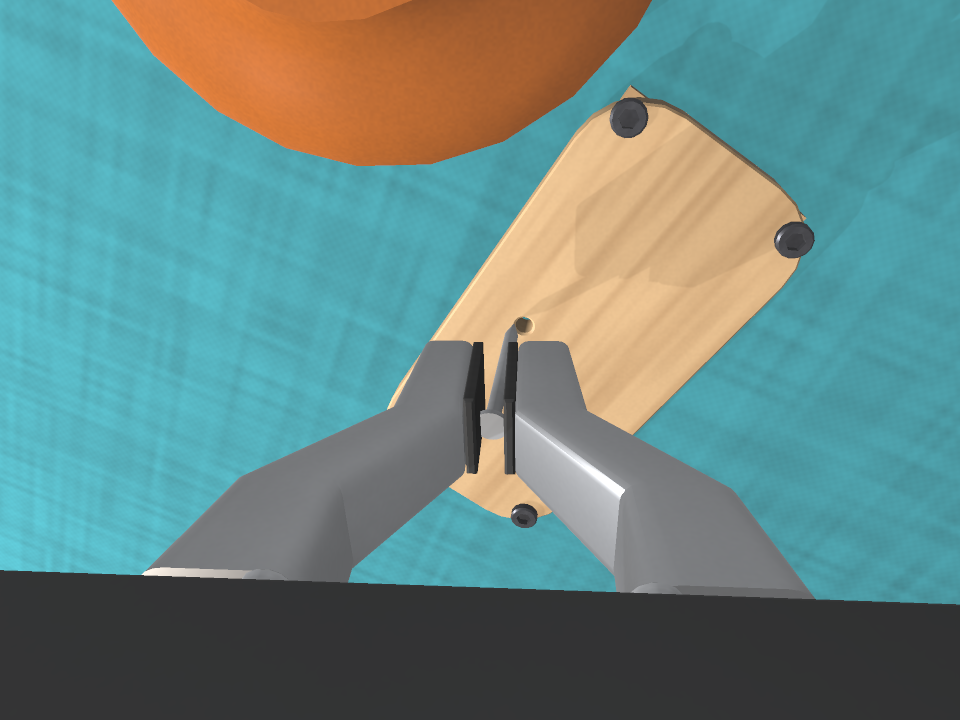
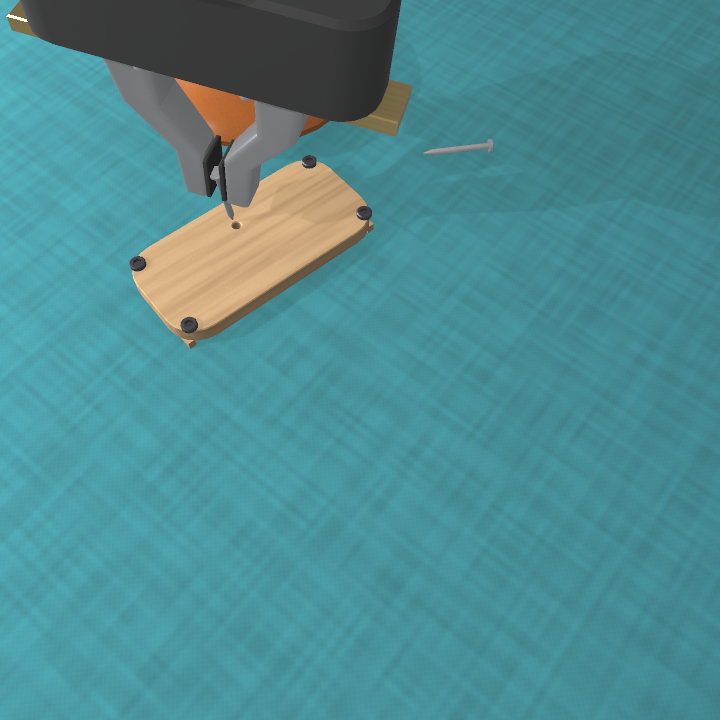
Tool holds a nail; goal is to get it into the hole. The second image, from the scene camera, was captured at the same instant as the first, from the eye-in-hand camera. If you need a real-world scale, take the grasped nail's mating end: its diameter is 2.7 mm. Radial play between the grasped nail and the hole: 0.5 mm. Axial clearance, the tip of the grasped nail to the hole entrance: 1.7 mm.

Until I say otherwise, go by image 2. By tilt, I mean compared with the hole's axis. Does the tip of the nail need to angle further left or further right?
Further left
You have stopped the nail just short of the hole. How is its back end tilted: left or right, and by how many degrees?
Left, 4°
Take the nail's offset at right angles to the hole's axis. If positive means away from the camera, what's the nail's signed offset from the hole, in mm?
+1.8 mm
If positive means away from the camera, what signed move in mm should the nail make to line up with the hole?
-1.8 mm
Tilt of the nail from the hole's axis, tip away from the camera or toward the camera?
away
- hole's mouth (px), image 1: (524, 325)
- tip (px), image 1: (513, 324)
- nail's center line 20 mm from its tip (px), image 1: (500, 385)
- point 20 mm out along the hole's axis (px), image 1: (512, 374)
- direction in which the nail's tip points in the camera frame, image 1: [0.16, -0.59, 0.79]
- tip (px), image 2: (232, 219)
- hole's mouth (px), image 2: (236, 225)
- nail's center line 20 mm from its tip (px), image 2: (222, 190)
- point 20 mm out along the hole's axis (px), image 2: (229, 191)
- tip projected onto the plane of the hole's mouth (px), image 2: (233, 222)
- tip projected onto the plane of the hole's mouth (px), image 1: (514, 321)
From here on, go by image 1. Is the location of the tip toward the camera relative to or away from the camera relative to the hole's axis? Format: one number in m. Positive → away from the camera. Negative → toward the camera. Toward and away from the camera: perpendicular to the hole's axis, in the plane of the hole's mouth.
-0.0005
